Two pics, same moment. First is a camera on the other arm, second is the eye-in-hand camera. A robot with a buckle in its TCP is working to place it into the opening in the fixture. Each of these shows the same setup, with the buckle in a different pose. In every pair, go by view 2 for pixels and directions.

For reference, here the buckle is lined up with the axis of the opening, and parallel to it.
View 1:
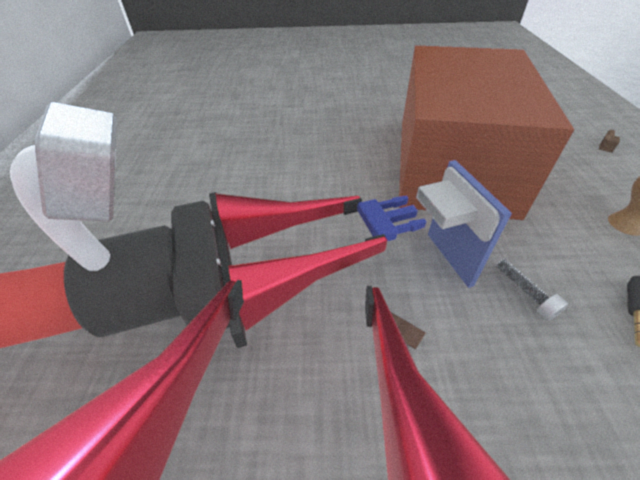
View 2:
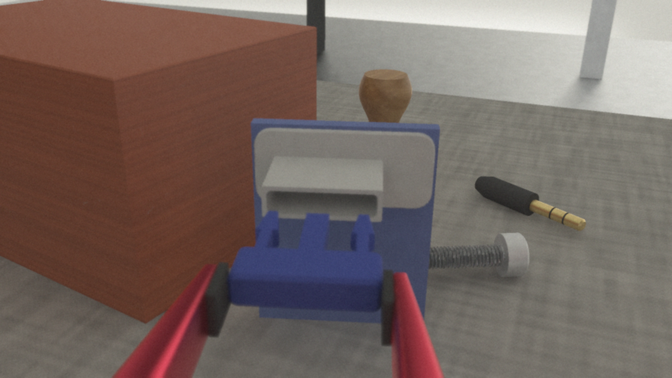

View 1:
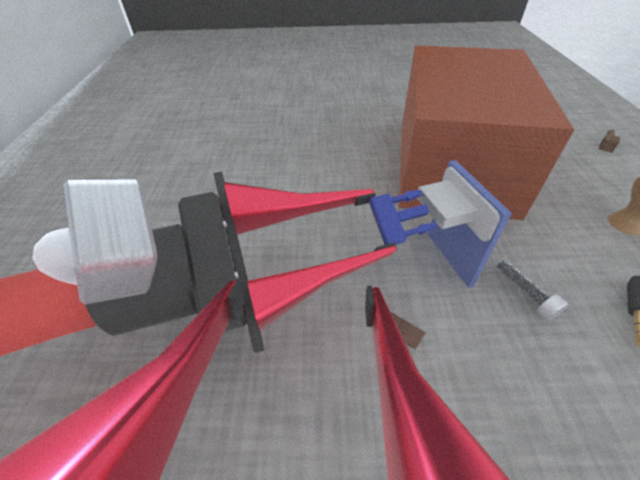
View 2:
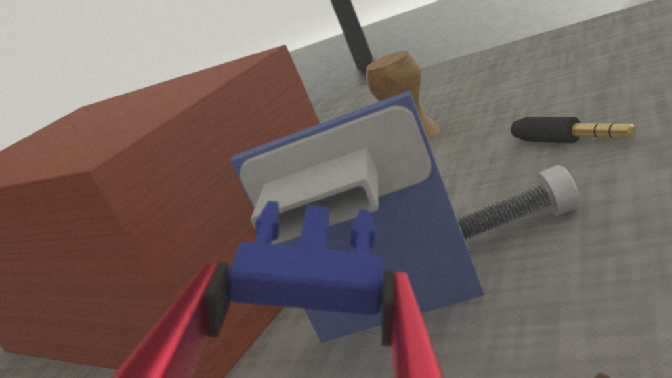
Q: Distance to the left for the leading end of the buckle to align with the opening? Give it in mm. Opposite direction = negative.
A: 1.4
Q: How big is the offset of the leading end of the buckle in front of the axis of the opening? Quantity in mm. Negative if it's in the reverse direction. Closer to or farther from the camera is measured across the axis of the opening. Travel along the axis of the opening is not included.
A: 2.6
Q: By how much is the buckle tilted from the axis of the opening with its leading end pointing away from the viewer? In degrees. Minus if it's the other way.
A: -4
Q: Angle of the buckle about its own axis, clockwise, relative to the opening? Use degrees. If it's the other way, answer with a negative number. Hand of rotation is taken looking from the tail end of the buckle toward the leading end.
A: 26

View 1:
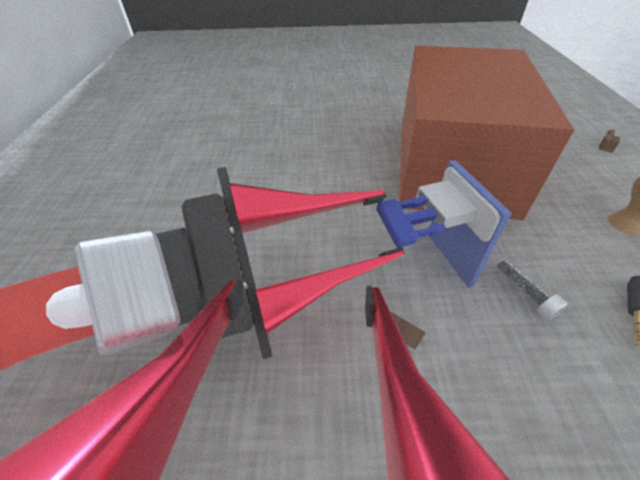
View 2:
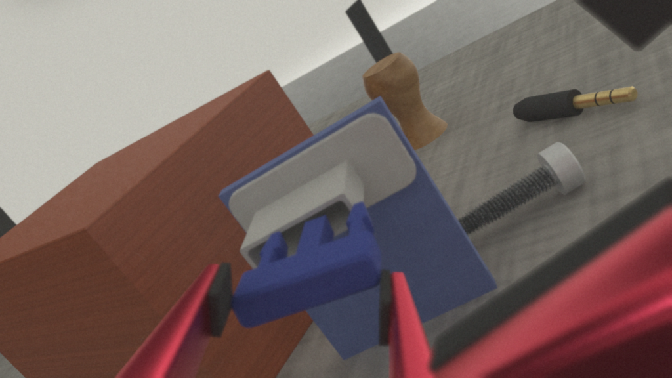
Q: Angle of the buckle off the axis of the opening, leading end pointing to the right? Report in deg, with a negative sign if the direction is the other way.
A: 1
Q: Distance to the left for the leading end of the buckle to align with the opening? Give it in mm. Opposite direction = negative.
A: 5.2
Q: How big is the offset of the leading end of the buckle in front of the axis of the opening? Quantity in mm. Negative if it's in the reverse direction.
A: 4.9
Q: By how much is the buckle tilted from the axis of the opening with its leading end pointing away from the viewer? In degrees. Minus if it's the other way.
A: 2
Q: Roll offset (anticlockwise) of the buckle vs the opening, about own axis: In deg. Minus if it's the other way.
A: -9

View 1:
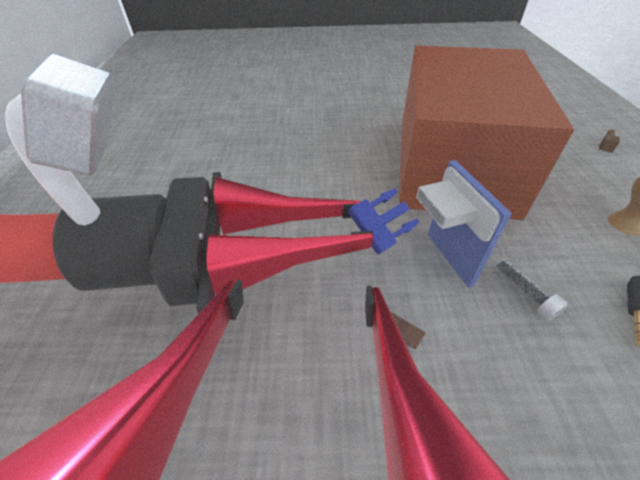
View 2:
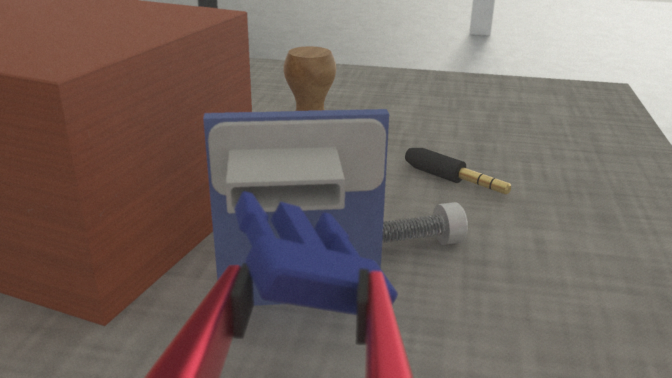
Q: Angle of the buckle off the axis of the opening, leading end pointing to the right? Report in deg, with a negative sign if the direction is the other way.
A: -16
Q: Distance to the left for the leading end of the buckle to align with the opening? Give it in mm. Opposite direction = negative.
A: -0.7
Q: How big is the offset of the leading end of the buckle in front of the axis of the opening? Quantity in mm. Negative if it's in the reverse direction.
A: 5.8
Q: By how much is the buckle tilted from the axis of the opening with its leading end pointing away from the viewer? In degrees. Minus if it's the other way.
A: -6
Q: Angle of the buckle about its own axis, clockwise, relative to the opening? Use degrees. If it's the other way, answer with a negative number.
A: 27

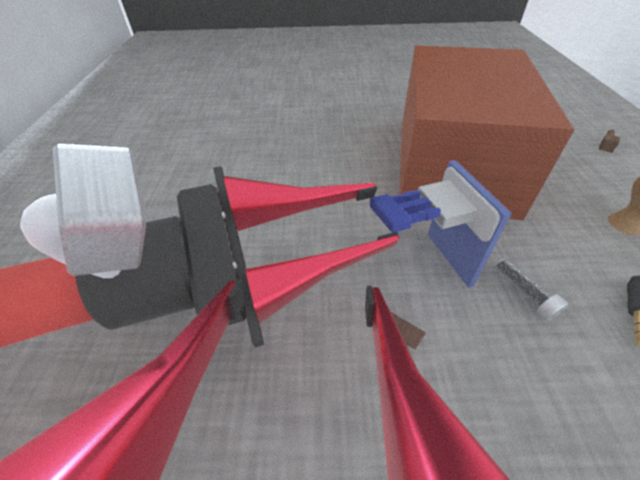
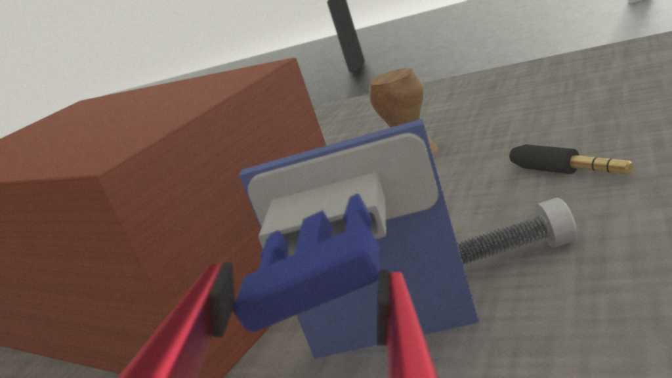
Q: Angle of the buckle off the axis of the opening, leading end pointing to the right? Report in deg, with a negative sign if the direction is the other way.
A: 0
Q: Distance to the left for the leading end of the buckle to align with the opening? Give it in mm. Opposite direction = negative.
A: -1.7
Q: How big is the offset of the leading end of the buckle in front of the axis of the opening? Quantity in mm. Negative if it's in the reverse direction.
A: 6.3
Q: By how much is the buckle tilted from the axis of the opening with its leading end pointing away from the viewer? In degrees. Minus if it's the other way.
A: 0
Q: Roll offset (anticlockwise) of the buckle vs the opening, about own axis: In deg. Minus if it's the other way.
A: 10
